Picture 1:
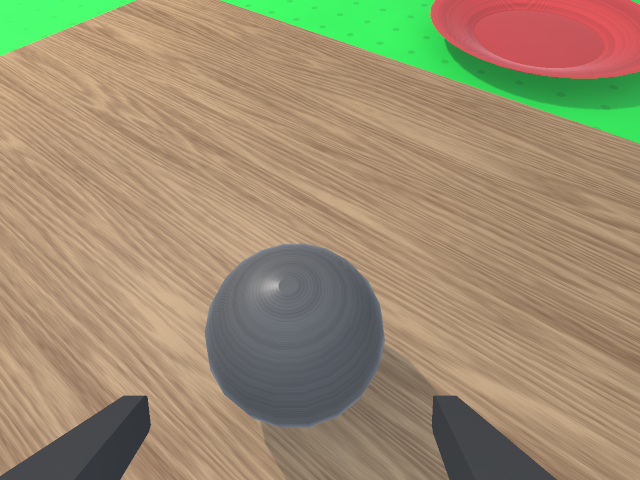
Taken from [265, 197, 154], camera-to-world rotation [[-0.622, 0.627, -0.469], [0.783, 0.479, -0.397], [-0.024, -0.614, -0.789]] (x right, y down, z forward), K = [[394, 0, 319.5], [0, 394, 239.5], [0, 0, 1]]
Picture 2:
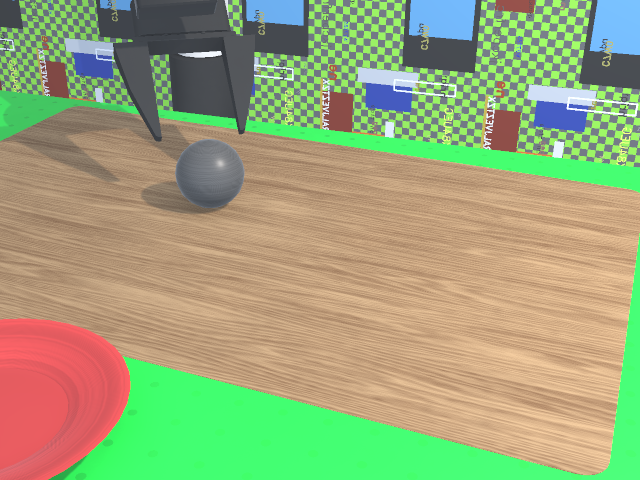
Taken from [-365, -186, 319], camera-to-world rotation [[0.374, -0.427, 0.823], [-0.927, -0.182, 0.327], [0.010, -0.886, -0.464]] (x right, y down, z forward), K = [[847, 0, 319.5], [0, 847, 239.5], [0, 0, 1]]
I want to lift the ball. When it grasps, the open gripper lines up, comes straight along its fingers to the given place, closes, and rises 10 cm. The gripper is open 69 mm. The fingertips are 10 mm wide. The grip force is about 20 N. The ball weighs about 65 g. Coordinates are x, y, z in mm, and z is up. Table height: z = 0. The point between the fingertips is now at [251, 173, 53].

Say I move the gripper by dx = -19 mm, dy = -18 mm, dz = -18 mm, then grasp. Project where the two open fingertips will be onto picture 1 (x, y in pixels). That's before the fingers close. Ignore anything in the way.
[184, 340] and [398, 339]

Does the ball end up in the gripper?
Yes.
